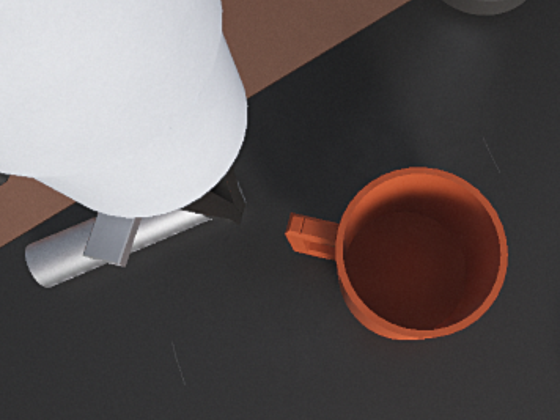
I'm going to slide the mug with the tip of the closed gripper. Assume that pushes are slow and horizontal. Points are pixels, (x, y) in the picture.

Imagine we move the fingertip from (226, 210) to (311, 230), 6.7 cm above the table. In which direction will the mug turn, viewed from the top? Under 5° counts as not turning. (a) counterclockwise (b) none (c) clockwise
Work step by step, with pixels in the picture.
In the picture, it goes mostly right.
The center of mass is at (400, 261). Projected to the push's height, it's at (405, 253).
The push's line passes through the center of mass.
Pushing right, through the center of mass, slides it with almost no turn.
Answer: b
